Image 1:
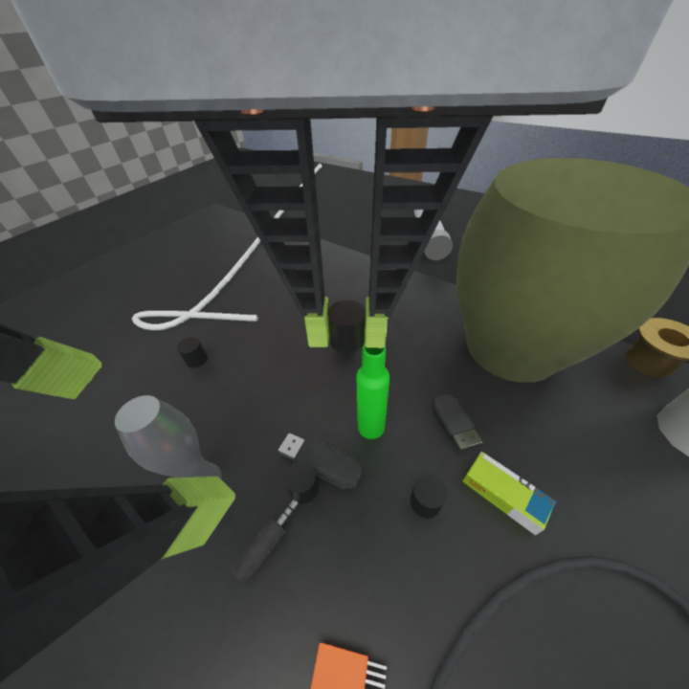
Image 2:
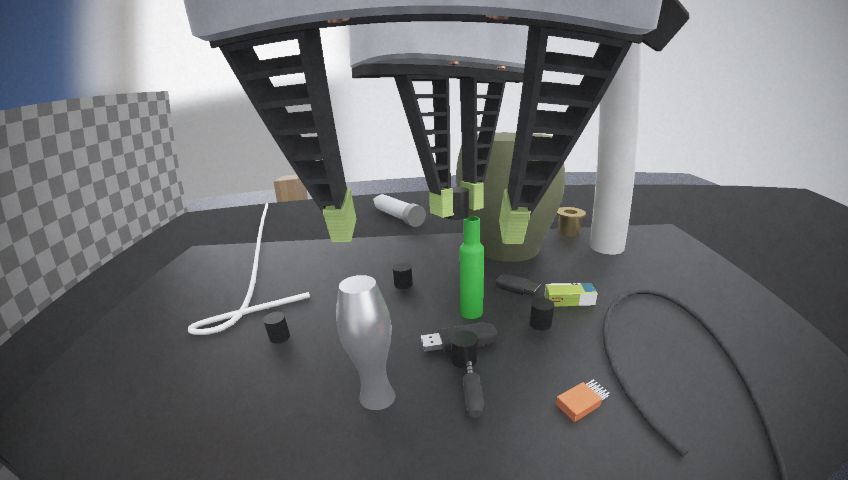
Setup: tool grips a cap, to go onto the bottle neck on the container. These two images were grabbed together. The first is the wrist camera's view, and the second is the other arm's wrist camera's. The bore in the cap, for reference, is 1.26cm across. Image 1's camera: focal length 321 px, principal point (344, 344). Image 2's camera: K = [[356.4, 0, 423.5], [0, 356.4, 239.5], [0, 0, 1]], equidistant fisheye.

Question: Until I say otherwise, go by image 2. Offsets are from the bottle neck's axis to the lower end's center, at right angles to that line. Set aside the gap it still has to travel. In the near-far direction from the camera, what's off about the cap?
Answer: It's too near the camera.
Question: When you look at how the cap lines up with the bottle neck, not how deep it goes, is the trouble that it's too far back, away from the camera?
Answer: No
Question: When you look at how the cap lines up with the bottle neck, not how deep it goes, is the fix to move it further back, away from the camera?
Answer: Yes
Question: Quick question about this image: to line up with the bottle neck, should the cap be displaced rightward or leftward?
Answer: It should be displaced rightward.
